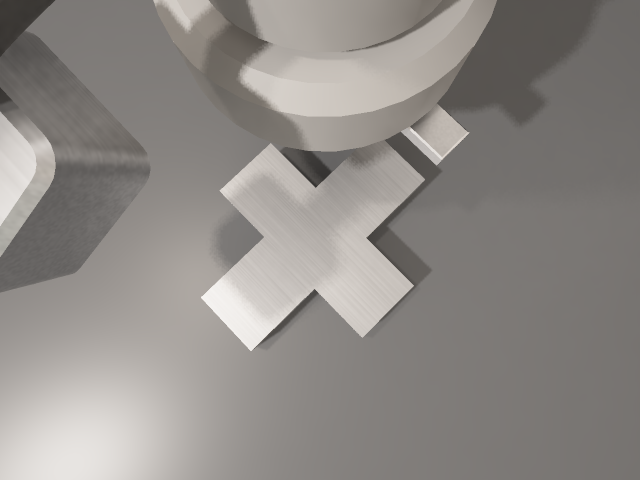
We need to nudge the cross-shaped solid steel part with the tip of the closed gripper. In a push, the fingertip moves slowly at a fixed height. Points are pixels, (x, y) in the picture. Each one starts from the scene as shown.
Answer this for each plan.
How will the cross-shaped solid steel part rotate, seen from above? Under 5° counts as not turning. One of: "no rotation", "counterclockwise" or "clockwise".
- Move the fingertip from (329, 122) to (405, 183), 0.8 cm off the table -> clockwise
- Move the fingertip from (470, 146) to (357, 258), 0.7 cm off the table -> clockwise
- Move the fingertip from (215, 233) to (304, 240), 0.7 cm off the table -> no rotation
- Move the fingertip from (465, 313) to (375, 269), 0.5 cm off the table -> no rotation
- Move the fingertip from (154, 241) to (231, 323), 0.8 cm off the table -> counterclockwise
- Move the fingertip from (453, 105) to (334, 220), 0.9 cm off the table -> no rotation
